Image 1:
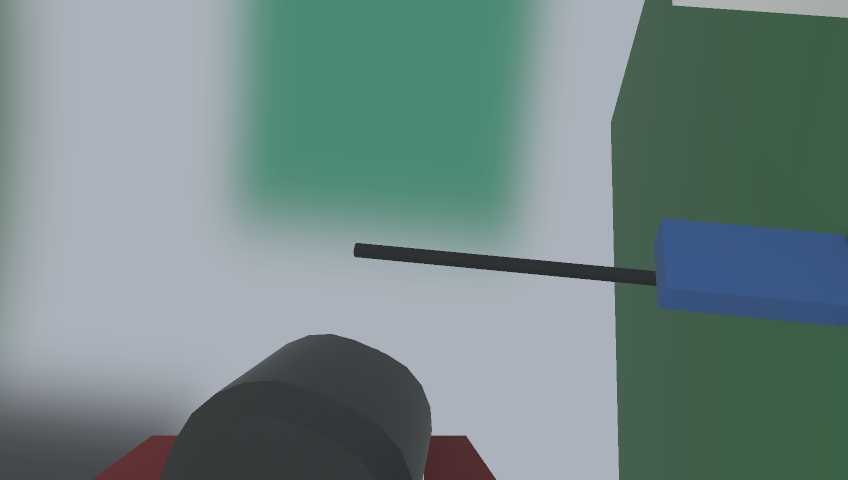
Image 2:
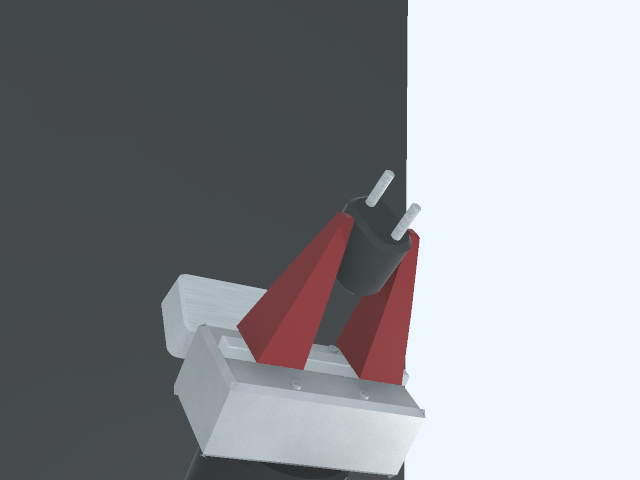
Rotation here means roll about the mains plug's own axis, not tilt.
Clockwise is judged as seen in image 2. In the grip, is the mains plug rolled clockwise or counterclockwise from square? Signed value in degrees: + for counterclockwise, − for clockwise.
23
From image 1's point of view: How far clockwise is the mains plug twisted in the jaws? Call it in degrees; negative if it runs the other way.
23
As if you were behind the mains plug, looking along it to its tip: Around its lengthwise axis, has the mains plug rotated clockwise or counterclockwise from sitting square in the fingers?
clockwise
